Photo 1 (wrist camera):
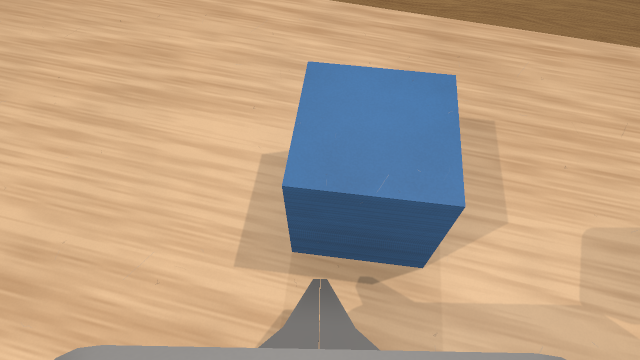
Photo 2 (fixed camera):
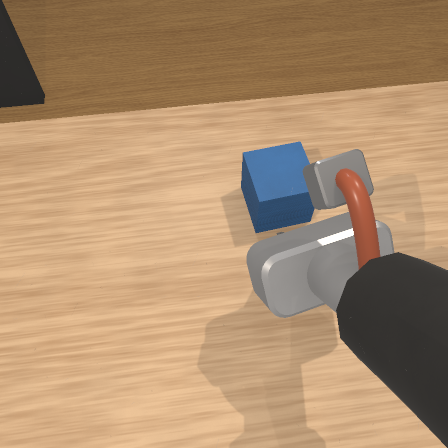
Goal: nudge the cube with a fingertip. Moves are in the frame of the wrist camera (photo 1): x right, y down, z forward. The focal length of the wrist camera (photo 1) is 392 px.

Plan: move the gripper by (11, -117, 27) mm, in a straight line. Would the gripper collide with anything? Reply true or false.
true

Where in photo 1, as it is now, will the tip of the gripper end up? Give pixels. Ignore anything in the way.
(344, 7)
